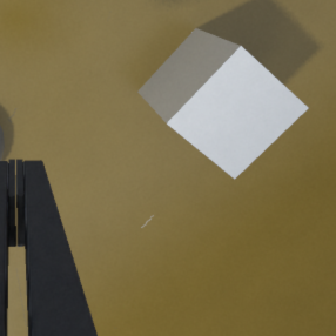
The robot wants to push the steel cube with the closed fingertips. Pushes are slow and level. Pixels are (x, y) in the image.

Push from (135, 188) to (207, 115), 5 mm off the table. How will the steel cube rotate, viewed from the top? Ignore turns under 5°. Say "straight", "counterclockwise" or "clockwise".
counterclockwise
